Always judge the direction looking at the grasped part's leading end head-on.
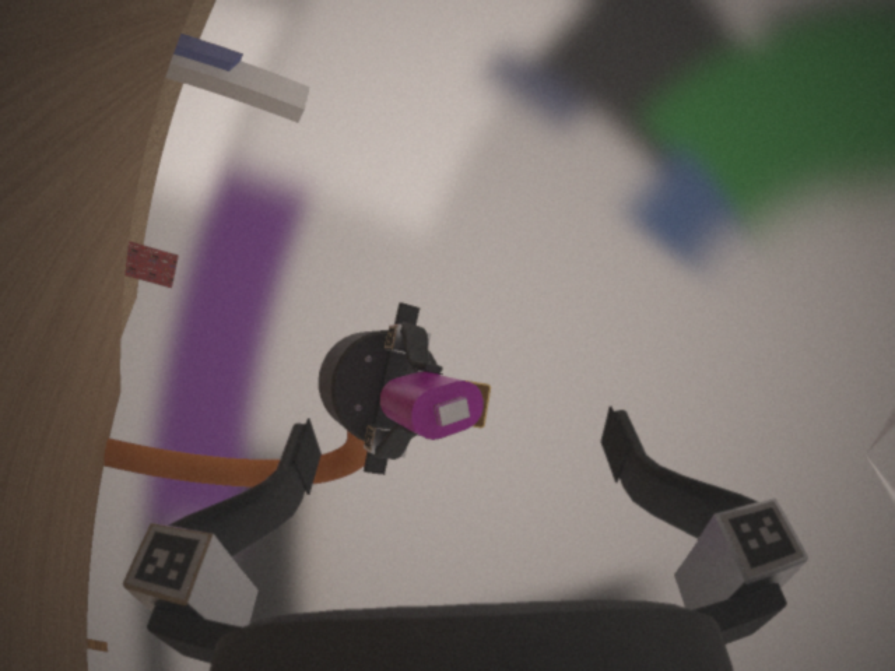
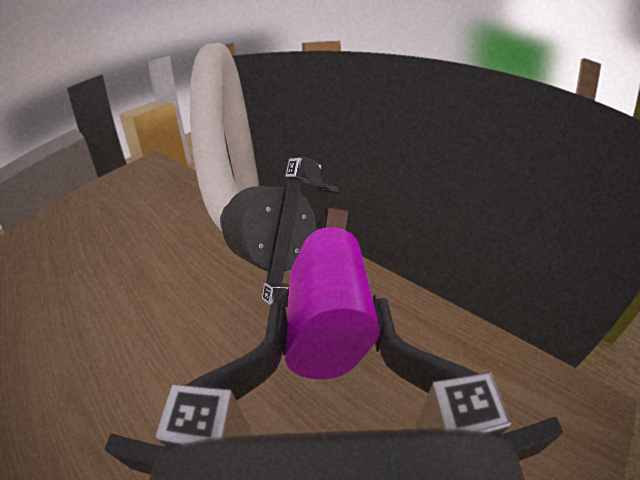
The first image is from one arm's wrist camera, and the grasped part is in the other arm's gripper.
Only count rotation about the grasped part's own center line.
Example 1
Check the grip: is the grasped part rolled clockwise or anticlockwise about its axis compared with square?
anticlockwise

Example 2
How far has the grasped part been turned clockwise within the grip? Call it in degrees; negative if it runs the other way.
-26
